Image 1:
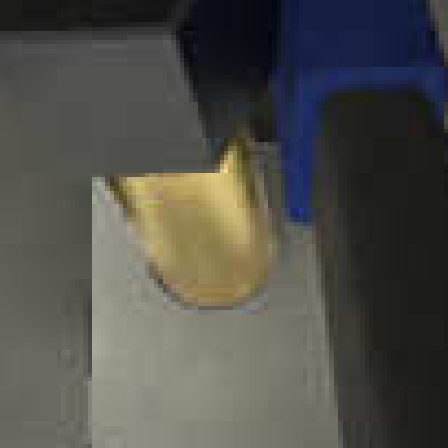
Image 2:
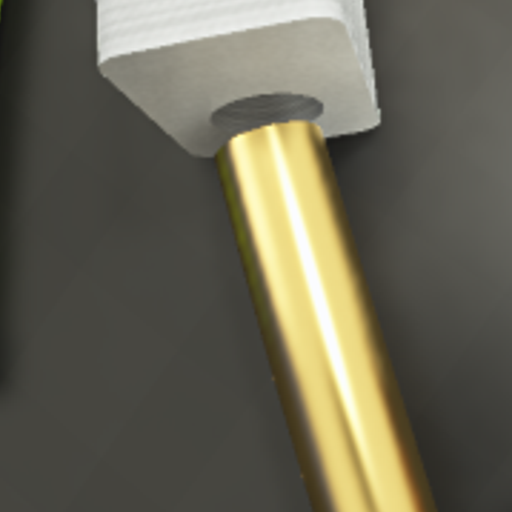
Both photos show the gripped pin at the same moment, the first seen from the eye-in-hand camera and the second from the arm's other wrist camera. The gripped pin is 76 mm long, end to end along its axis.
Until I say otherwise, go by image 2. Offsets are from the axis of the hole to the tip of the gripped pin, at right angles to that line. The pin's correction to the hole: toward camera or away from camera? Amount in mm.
Away from camera, 1.0 mm.
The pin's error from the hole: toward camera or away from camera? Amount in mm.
Toward camera, 1.0 mm.
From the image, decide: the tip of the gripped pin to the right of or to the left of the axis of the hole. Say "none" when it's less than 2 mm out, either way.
none
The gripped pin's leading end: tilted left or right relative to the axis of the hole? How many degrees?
8.5° left
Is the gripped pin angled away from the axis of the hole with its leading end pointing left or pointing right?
left
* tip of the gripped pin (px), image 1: (213, 248)
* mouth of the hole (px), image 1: (211, 249)
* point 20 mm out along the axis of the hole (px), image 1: (221, 192)
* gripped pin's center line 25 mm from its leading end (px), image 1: (184, 173)
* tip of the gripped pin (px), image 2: (268, 145)
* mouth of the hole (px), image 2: (266, 114)
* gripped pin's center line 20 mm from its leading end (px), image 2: (315, 314)
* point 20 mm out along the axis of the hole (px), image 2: (286, 285)
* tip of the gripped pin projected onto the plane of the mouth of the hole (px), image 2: (264, 111)
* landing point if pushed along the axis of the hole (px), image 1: (211, 258)
